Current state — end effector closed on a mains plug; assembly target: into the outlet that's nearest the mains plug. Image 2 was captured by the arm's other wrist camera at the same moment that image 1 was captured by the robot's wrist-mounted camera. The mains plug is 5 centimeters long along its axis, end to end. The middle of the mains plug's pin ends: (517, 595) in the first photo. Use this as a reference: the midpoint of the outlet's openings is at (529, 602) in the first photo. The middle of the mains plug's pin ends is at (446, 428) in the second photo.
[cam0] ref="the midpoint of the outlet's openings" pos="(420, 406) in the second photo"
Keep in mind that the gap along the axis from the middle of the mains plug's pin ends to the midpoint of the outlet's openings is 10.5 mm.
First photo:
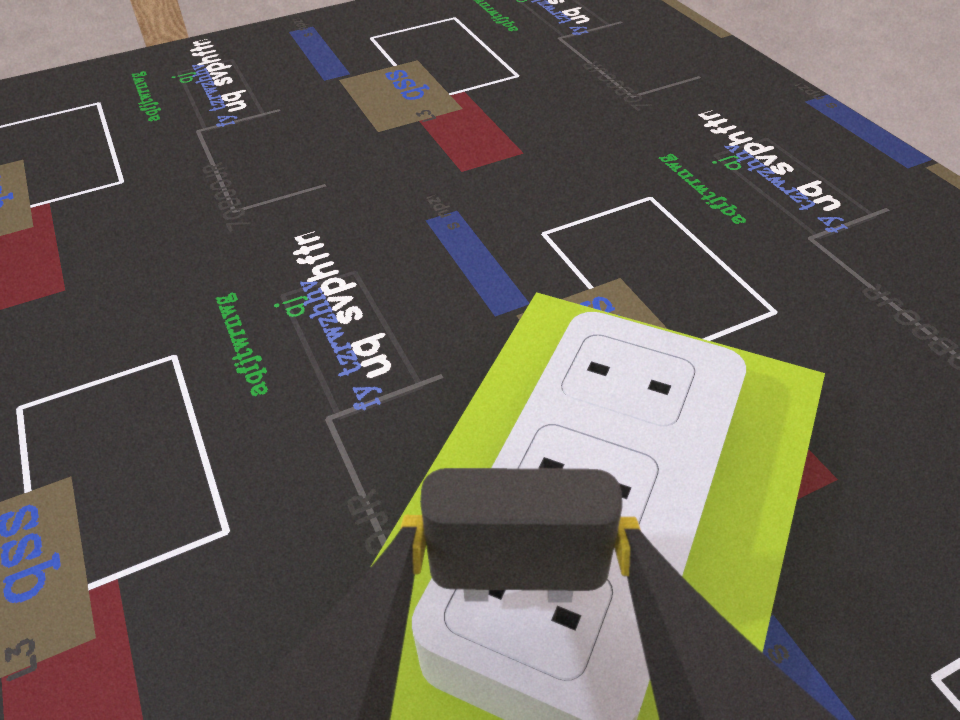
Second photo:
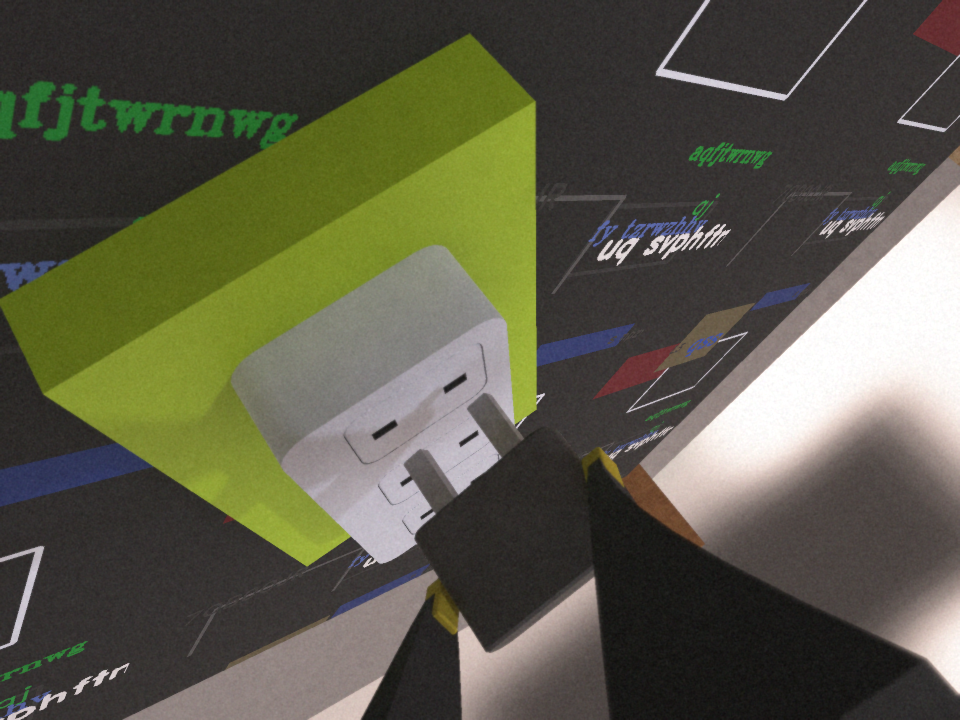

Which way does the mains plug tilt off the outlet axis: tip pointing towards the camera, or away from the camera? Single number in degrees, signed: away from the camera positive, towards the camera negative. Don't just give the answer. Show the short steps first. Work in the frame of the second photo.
If it were straight, the mains plug would be seen about 71° from end-on
It's seen about 70° from end-on
Its rear end leans 71 - 70 = 1° towards the camera, so its tip points away from the camera
So: 1
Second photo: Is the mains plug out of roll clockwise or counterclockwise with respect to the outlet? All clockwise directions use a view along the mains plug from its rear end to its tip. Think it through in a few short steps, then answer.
Across its tip, its midline runs from (406, 463) to (487, 392)
Matched to the outlet, that would run from (398, 459) to (492, 398)
So it's rolled about 23° counterclockwise
So: Counterclockwise
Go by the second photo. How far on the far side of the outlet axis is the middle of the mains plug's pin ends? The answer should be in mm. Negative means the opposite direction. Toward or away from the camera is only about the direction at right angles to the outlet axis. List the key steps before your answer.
The second photo: tip at (446, 428), outlet at (420, 406)
The first photo: tip at (517, 595), outlet at (529, 602)
Let g be the gap along the axis, d the offset away from the second photo's camera, and s the offset to the right in the second photo
s ≈ 2.1 mm
In the second photo it looks 8.3 mm out along the axis: 0.93 g + 0.37 d = 8.3
In the first photo it looks 1.6 mm out along the axis: 0.44 g + 0.87 d + 0.23 s = 1.6
Solving: g = 10.5 mm, d = -4.0 mm
So: -4.0
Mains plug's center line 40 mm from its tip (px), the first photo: (520, 516)
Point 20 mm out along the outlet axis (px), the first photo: (530, 567)
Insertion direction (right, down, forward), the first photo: [0.03, 0.68, 0.73]
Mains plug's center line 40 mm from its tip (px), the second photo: (538, 561)
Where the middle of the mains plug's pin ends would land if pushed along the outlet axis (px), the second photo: (423, 397)
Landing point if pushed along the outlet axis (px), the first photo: (517, 613)
